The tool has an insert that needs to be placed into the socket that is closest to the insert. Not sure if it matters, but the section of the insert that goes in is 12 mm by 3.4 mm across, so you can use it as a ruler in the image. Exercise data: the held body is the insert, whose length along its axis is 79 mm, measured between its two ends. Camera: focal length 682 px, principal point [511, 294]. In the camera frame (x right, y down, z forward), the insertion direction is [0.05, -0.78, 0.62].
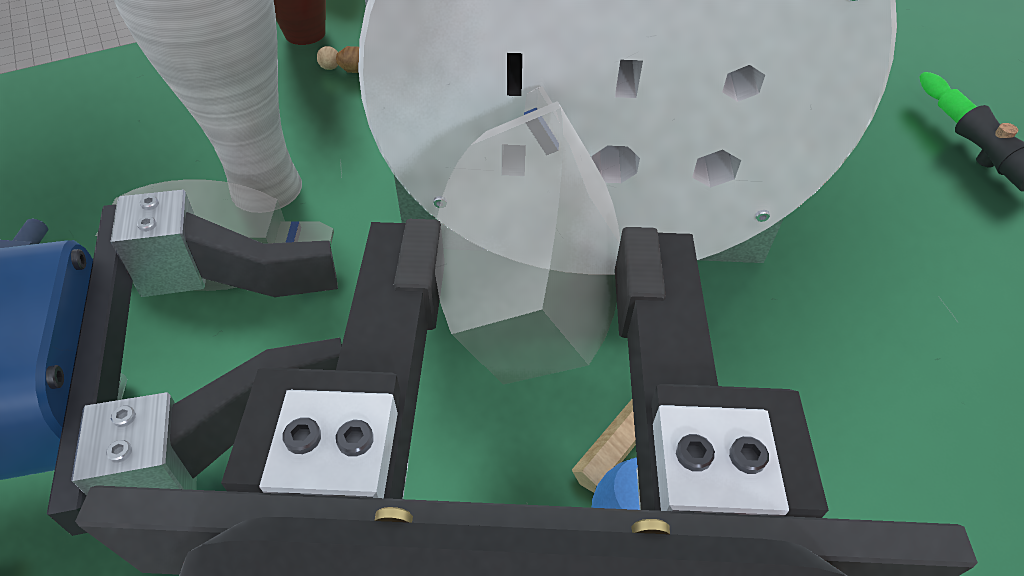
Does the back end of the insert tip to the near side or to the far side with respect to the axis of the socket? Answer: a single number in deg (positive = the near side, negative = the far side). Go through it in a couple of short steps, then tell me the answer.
If it were straight, the insert would be seen about 35° from end-on
It's seen about 35° from end-on
Its back end leans 35 - 35 = 0°
Final answer: 0
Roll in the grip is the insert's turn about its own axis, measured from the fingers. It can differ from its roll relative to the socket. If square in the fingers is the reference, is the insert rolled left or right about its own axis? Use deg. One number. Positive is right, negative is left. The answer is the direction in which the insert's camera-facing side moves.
-30
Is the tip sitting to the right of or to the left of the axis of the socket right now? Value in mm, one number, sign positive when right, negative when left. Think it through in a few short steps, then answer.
Tip at [544, 97], socket at [514, 75]
Gap along the axis ≈ 2.2 mm
Pushed straight in, it lands at [545, 92]
Its miss has a component of 31.5 px right
Scale that way ≈ 3.85 px/mm
Offset = 31.5 / 3.85 = 8.2 mm
Final answer: 8.2
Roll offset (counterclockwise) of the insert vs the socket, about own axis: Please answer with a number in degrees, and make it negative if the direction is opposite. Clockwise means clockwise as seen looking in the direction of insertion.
30
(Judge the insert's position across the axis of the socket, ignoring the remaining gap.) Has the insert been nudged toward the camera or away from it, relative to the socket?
Away from it
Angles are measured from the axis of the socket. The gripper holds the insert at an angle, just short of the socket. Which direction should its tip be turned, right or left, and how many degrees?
Left, 2 degrees
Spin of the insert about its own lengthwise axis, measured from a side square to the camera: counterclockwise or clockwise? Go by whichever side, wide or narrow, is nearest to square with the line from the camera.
counterclockwise
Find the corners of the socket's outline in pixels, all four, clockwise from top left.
[506, 52], [522, 53], [521, 96], [506, 95]
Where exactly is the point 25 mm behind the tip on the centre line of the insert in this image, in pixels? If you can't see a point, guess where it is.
[538, 160]
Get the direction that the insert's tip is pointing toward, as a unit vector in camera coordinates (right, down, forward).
[0.09, -0.78, 0.62]
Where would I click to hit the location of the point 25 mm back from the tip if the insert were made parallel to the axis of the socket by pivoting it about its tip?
[542, 160]
